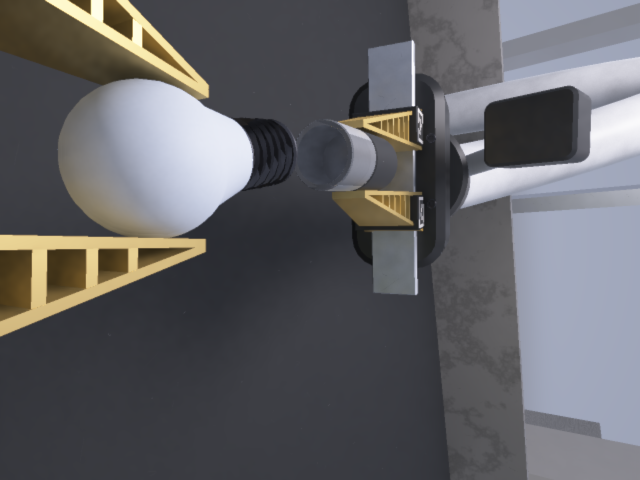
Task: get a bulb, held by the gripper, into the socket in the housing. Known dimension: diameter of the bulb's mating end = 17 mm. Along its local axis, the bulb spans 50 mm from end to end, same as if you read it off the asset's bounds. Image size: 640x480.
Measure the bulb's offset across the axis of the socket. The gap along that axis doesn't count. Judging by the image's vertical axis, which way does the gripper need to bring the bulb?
Up
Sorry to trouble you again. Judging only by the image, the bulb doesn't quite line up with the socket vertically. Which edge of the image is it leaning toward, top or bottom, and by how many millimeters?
Bottom, 1.5 mm
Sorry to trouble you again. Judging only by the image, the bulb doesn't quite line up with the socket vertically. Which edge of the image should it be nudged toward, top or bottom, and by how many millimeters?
Top, 1.5 mm
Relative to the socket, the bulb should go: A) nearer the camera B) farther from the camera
A
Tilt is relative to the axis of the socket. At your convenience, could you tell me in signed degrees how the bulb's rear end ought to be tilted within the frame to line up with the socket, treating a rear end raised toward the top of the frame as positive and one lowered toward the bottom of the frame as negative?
+9°
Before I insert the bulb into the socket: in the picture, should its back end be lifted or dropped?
Lifted
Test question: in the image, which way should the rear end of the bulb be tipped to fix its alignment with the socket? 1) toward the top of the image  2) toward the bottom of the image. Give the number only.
1
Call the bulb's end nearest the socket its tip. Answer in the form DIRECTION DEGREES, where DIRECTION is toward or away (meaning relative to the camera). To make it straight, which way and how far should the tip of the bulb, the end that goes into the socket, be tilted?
away 2
